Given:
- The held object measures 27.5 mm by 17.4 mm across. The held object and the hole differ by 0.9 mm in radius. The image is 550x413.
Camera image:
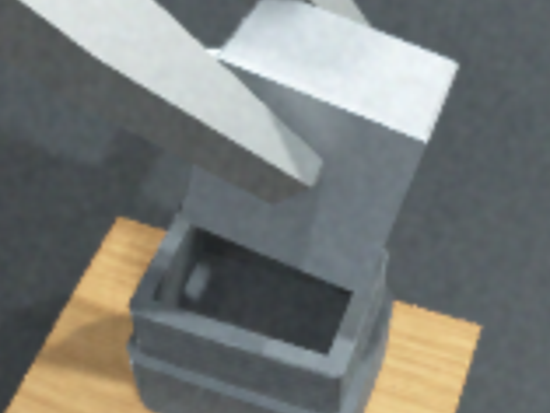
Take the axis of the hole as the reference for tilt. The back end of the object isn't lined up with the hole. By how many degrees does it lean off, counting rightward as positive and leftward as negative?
+12.1°
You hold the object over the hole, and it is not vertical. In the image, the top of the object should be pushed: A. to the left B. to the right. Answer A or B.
A
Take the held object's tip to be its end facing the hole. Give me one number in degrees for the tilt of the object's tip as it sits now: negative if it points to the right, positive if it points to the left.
+12.1°
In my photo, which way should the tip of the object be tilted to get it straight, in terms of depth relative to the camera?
Away from the camera
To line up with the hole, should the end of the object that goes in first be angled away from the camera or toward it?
away
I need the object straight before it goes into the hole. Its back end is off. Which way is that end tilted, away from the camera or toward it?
Away from the camera.
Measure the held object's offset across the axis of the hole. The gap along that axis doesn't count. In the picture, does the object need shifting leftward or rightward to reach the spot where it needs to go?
It needs shifting leftward.
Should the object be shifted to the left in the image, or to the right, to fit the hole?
It should be shifted to the left.
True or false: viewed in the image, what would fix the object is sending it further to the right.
False
